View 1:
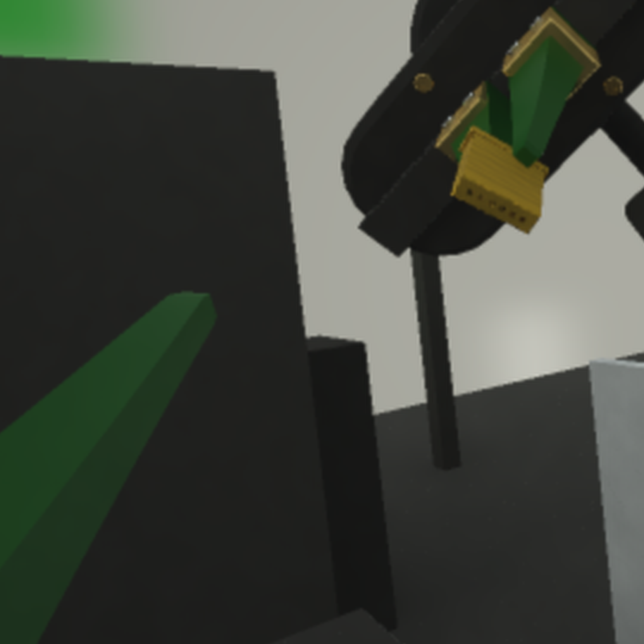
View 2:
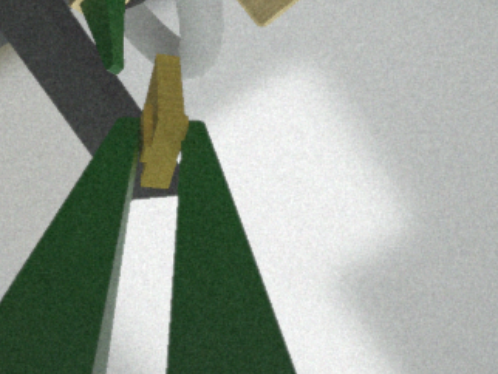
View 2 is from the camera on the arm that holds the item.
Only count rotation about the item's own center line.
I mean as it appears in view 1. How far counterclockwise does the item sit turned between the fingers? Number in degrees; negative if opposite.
+12
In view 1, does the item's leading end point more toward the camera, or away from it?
toward
